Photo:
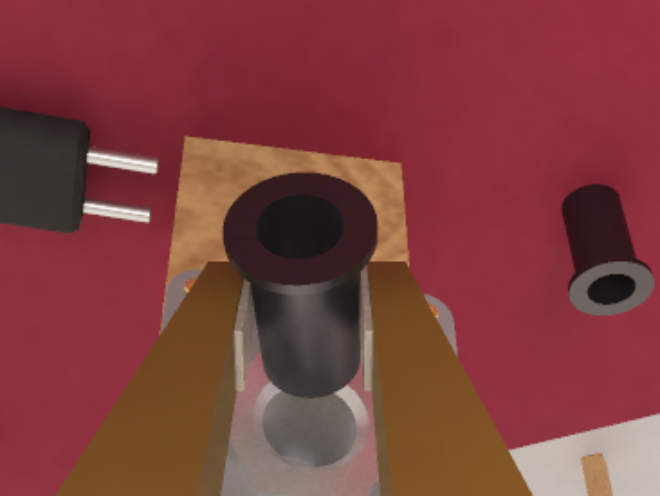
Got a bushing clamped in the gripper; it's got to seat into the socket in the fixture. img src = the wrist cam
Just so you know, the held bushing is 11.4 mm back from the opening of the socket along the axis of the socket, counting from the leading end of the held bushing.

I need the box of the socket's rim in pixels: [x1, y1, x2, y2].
[263, 379, 358, 461]
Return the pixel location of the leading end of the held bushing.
[311, 357]
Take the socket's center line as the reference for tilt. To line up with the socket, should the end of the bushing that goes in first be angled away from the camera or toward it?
toward
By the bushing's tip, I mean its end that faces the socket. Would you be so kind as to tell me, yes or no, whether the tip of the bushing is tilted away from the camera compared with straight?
Yes
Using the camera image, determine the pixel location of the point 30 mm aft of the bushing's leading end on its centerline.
[300, 234]
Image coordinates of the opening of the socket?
[311, 419]
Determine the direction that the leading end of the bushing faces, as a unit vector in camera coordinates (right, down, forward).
[0.04, 0.64, 0.76]
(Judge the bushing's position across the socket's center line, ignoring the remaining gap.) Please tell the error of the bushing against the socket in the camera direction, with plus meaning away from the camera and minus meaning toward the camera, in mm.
+4 mm
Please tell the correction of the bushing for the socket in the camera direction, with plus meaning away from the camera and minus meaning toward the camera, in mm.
-4 mm
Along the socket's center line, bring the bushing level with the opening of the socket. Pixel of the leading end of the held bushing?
[301, 395]
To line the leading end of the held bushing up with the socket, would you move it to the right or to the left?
Right
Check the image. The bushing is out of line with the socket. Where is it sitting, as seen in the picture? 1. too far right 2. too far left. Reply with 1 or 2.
2
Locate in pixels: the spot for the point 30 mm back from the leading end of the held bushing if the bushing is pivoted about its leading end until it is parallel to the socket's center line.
[344, 235]
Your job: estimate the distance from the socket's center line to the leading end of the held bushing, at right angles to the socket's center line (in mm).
5 mm
